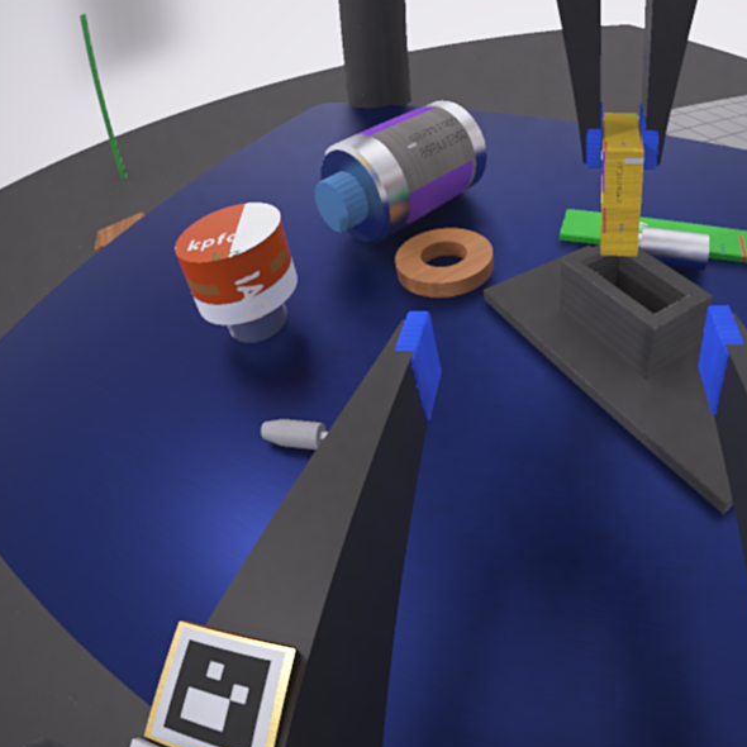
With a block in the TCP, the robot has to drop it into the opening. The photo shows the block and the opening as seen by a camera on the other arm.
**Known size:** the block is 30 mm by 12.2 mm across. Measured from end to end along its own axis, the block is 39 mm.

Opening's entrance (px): [635, 276]
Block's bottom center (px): [618, 232]
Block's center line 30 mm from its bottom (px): [620, 155]
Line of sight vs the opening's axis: 55°

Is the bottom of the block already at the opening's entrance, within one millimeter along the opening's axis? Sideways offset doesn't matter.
No
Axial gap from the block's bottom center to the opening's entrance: 12 mm
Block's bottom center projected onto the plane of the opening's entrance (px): [615, 260]
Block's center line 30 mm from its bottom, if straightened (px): [626, 154]

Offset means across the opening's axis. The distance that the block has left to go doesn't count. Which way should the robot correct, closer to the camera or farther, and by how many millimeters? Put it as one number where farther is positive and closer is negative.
-8 mm

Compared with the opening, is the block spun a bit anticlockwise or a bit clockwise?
clockwise

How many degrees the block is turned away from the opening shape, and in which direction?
42° clockwise

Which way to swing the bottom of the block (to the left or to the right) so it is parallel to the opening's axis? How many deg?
Left, 3°

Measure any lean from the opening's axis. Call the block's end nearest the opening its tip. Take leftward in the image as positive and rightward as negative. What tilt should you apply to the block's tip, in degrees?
3°

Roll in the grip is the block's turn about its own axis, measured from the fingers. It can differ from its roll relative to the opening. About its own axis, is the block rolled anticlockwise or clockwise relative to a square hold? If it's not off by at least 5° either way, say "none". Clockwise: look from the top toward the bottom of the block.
none

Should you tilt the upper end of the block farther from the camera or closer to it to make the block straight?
farther

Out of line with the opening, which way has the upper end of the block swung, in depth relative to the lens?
Toward the lens

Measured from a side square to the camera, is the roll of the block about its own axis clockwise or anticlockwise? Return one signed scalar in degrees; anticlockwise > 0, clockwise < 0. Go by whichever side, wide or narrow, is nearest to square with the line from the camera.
2
